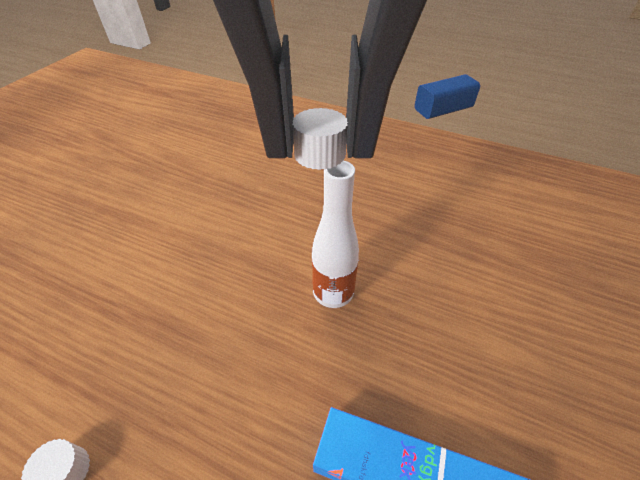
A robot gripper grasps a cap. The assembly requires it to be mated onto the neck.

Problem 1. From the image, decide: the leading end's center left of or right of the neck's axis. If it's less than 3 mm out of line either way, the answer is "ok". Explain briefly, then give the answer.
Leading end at x=320, y=154, neck at x=339, y=169
Gap along the axis ≈ 12.5 mm
Pushed straight on, it lands at x=320, y=180
Its miss has a component of 19.4 px left
Scale that way ≈ 2.46 px/mm
Offset = 19.4 / 2.46 = 7.9 mm
Answer: left
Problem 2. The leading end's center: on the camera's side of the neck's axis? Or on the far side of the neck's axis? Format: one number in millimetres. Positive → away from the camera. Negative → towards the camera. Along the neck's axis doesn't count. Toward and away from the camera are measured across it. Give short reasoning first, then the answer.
Leading end at x=320, y=154, neck at x=339, y=169
Gap along the axis ≈ 12.5 mm
Pushed straight on, it lands at x=320, y=180
Its miss has a component of 11.3 px towards the camera
Scale that way ≈ 1.58 px/mm
Offset = 11.3 / 1.58 = 7.2 mm
Answer: -7.2
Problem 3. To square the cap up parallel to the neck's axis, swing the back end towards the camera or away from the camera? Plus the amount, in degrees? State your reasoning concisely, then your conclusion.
If it were straight, the cap would be seen about 54° from end-on
It's seen about 56° from end-on
Its back end leans 56 - 54 = 2° away from the camera, so its leading end points towards the camera
Answer: 2° towards
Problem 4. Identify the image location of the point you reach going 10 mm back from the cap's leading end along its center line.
x=320, y=130
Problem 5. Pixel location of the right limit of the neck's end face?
x=355, y=169
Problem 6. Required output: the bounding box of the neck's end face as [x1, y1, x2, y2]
[324, 159, 355, 179]
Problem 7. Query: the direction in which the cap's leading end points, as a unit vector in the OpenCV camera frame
[0.00, 0.68, 0.73]
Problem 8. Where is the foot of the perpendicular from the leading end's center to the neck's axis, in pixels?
x=341, y=143
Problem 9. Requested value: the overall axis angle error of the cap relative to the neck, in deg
2
